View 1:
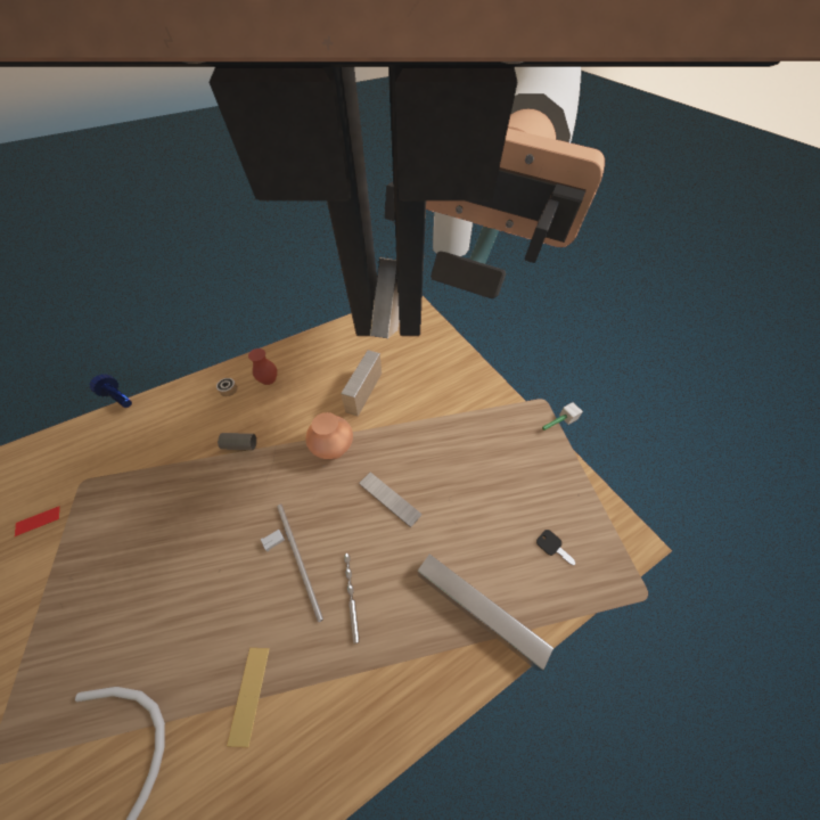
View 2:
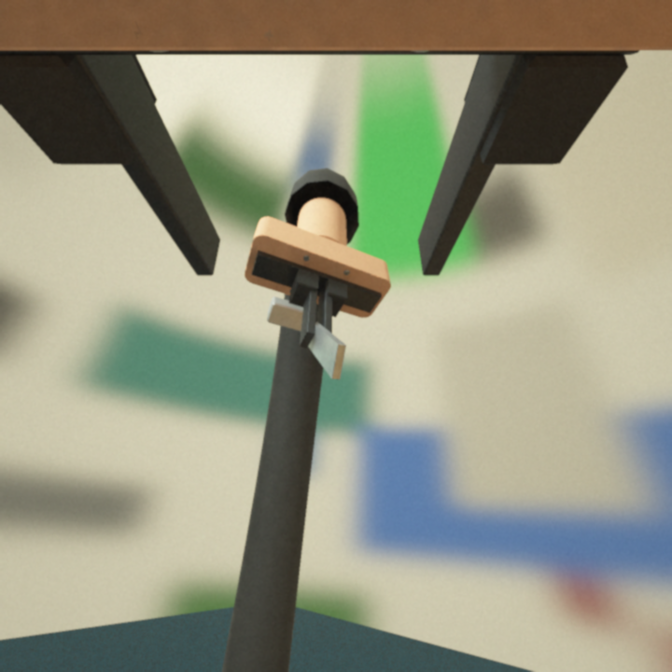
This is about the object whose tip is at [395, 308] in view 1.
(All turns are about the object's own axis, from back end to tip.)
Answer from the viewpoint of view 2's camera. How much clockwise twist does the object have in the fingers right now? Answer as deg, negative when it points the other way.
-8

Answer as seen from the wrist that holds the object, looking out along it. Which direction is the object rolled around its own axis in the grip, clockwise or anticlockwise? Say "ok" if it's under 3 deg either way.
clockwise

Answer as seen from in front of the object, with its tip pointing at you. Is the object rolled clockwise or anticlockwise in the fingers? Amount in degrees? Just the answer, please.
8 deg anticlockwise

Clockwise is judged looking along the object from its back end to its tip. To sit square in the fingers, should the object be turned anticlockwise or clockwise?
anticlockwise
